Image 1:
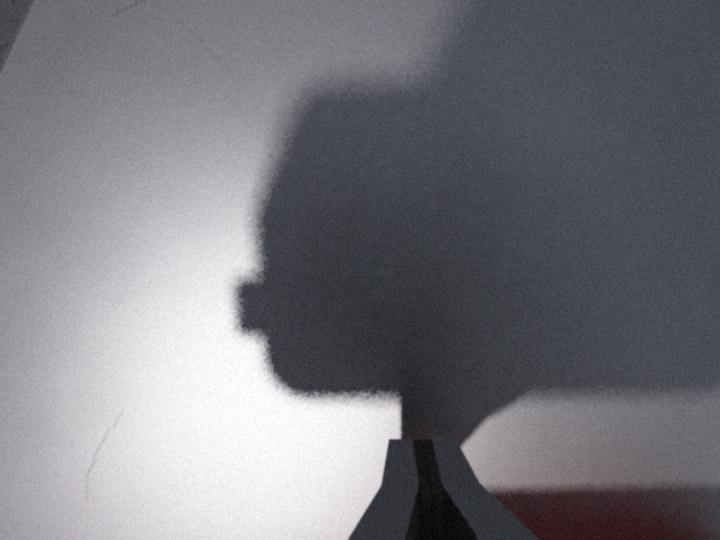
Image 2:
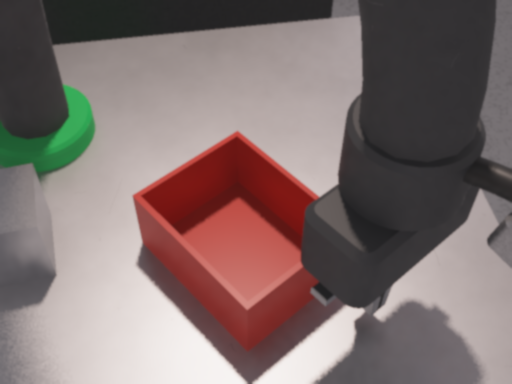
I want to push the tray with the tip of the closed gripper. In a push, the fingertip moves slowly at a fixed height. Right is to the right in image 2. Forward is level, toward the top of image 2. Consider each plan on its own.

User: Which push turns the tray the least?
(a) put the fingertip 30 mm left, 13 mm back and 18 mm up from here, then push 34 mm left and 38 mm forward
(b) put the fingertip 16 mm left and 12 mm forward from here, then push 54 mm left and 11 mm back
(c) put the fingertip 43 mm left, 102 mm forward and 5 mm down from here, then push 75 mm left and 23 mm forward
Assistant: (a)

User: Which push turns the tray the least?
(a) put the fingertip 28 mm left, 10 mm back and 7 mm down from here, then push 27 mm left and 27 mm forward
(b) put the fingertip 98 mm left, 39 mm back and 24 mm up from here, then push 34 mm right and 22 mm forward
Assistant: (a)

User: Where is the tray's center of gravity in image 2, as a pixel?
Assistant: (242, 239)

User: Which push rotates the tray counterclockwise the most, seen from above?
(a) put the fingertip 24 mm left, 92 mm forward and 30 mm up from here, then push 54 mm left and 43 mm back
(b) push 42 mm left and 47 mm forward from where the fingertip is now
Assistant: (b)

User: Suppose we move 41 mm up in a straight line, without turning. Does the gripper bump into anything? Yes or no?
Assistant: No

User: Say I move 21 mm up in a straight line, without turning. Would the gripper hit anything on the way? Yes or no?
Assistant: No

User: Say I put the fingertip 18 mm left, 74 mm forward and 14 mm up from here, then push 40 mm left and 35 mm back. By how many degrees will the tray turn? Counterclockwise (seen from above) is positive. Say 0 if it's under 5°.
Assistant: -17
